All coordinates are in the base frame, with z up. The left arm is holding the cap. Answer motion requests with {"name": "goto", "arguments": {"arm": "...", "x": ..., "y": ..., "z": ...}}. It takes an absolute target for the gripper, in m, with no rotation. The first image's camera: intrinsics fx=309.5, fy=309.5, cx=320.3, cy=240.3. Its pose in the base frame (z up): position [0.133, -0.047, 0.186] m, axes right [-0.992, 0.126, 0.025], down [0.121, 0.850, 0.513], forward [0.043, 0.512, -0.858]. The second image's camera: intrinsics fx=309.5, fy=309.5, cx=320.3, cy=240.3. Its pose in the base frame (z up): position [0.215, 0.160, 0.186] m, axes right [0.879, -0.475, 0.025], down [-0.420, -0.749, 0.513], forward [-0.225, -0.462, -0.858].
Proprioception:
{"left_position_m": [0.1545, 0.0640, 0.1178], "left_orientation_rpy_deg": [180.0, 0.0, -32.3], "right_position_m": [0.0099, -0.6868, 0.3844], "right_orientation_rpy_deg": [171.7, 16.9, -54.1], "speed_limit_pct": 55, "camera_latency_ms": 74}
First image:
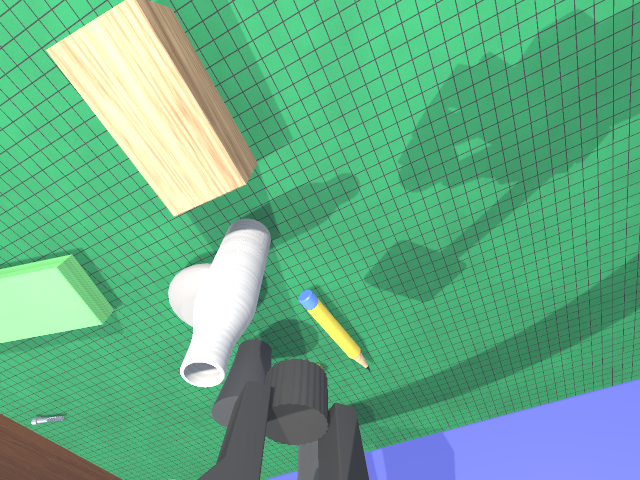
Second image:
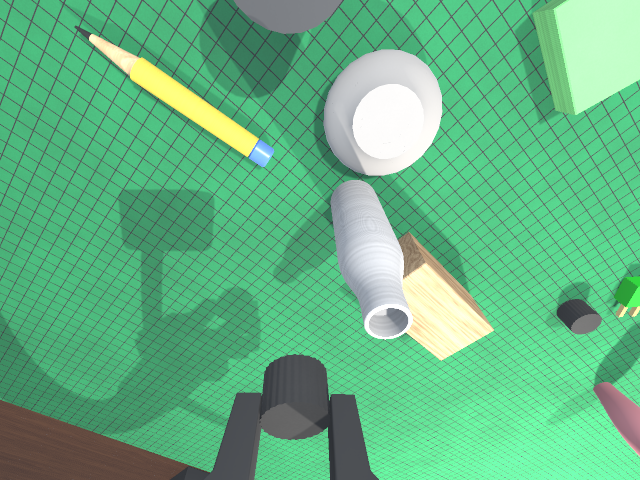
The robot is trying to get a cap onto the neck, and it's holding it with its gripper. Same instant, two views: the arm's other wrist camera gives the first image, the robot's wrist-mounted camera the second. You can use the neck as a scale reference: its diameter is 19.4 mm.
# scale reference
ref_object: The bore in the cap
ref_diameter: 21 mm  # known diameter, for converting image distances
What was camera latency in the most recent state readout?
74 ms
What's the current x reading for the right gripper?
0.0099 m
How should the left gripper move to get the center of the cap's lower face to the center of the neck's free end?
{"name": "goto", "arguments": {"arm": "left", "x": 0.1970, "y": 0.0641, "z": 0.1102}}
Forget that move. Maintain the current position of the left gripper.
{"name": "goto", "arguments": {"arm": "left", "x": 0.1545, "y": 0.0640, "z": 0.1178}}
